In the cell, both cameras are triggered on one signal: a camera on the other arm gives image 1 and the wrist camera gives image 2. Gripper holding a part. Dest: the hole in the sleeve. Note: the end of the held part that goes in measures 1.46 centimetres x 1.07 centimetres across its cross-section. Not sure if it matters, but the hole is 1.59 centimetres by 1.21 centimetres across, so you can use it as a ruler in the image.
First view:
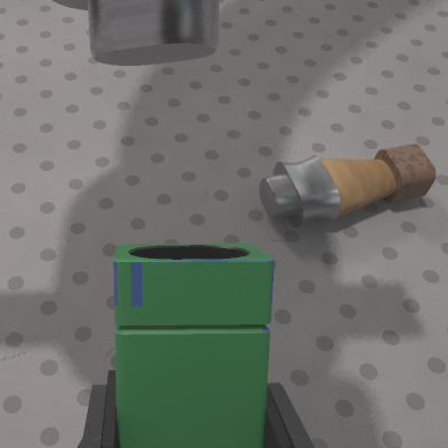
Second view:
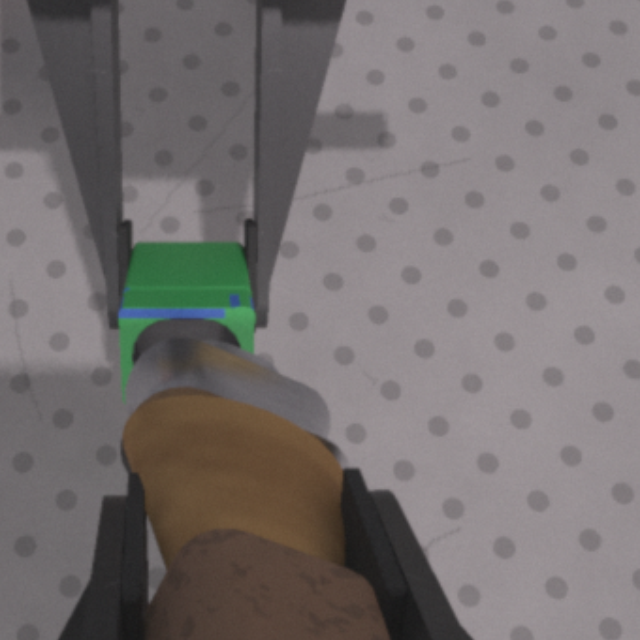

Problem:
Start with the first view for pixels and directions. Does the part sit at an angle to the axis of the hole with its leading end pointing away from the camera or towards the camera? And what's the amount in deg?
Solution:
Away, 0.3 deg
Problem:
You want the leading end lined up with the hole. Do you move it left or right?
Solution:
Right
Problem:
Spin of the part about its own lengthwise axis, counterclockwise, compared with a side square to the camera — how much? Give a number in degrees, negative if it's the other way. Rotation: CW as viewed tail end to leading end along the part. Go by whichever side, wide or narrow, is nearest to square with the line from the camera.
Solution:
-22.8
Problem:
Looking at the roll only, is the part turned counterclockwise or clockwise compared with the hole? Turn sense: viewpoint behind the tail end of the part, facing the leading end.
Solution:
Clockwise
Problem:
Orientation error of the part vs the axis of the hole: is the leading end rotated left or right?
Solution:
Right
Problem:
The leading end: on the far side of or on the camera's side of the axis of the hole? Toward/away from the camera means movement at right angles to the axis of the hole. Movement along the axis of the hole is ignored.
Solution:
Camera's side
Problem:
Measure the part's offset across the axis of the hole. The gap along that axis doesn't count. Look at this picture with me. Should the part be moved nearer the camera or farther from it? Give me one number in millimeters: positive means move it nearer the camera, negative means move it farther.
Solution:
-7.0 mm
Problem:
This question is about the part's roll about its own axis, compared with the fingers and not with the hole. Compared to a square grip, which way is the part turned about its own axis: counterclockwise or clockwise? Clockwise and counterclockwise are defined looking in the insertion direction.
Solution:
Clockwise
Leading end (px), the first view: (154, 55)
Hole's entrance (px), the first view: (188, 251)
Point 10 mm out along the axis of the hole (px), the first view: (190, 175)
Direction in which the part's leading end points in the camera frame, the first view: [0.04, 0.96, 0.26]
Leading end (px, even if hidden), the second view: (224, 384)
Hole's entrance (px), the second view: (186, 357)
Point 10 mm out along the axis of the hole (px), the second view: (186, 386)
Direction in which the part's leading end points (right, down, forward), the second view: [-0.03, -0.44, 0.90]
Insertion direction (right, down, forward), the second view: [0.01, -0.44, 0.90]
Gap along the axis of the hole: 23.3 mm
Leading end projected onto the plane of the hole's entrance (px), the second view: (220, 316)
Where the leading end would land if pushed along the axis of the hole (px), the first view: (154, 260)
